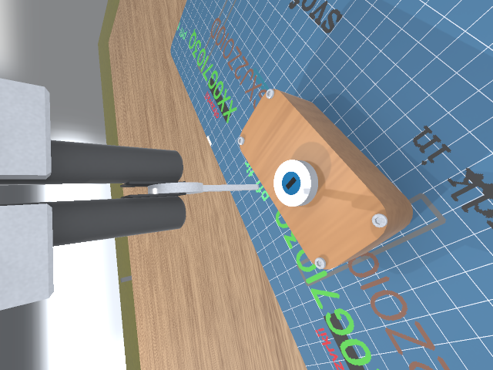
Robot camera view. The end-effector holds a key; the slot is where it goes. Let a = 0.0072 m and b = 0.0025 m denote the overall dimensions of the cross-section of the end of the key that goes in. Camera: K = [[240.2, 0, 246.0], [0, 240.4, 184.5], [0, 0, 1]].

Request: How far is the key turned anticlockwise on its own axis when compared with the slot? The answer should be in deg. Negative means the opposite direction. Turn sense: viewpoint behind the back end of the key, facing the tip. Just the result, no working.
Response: -36
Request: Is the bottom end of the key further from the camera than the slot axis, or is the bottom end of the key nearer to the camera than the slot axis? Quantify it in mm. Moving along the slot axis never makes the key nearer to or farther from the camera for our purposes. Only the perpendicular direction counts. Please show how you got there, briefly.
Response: Tip at (257, 187), slot at (290, 183)
Gap along the axis ≈ 21.4 mm
Pushed straight in, it lands at (284, 186)
Its miss has a component of 6.3 px further from the camera
Scale that way ≈ 1.39 px/mm
Offset = 6.3 / 1.39 = 4.5 mm
Answer: 4.5 mm further
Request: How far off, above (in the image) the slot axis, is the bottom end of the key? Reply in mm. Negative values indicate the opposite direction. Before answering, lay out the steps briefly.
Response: Tip at (257, 187), slot at (290, 183)
Gap along the axis ≈ 21.4 mm
Pushed straight in, it lands at (284, 186)
Its miss has a component of 3.2 px toward the bottom of the picture
Scale that way ≈ 1.78 px/mm
Offset = 3.2 / 1.78 = 1.8 mm
Answer: -1.8
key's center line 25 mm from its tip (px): (216, 188)
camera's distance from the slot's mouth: 13.6 cm
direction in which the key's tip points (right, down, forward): [0.76, -0.01, 0.65]
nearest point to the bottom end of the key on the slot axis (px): (263, 183)
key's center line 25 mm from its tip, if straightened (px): (216, 188)
